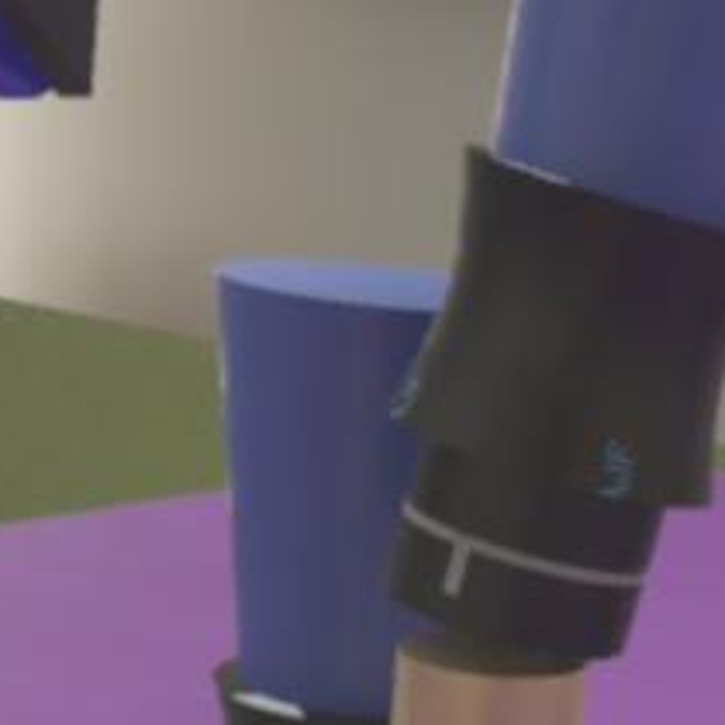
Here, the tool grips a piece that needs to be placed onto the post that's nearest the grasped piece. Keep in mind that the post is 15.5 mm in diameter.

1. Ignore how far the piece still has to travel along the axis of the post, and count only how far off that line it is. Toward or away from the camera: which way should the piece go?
Toward the camera

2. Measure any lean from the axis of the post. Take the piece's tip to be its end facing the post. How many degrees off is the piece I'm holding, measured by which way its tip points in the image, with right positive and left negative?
-11°
